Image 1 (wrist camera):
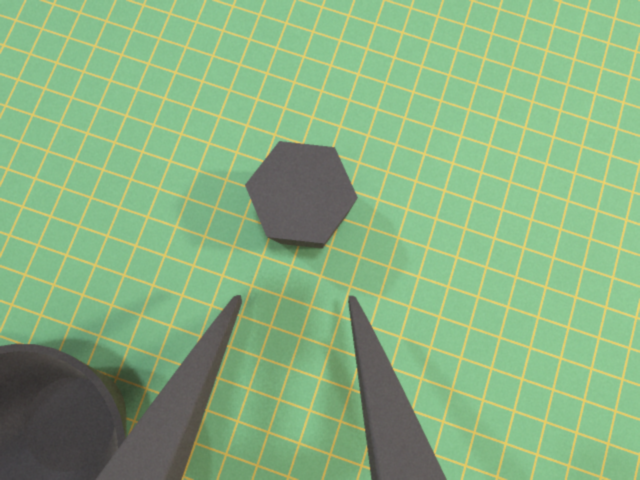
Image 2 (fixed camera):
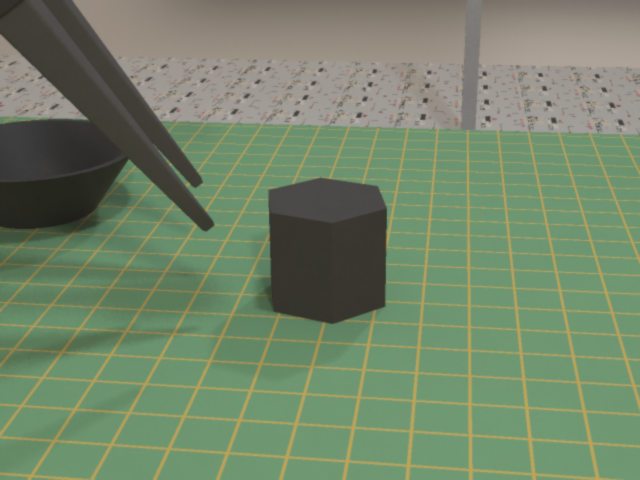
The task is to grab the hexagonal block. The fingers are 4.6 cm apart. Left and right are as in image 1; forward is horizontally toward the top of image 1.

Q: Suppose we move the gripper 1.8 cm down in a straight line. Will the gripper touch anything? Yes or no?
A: No
